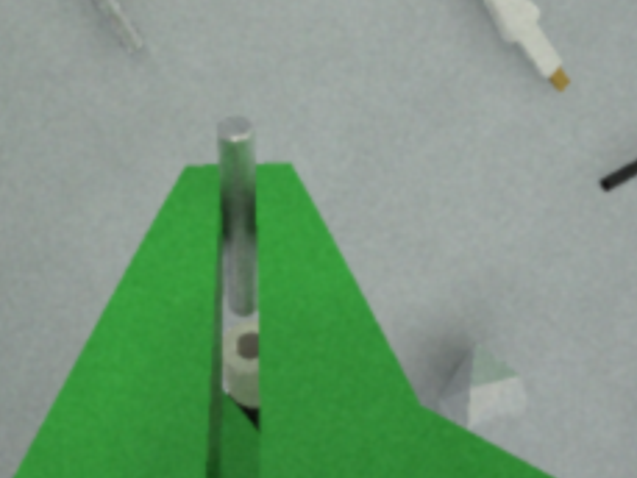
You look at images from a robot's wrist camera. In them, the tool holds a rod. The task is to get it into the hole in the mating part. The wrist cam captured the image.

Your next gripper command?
Swing the rod's back end 4 degrees to the left, pivoting on its leading end. Then slide it straight in.
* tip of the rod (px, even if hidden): (243, 305)
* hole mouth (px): (250, 345)
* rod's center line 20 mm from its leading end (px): (239, 220)
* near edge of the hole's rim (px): (252, 359)
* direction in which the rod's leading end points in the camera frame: [0.02, 0.77, 0.63]
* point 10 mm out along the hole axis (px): (244, 309)
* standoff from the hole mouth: 0.0112 m
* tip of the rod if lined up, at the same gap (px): (243, 305)
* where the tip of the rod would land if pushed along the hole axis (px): (250, 345)
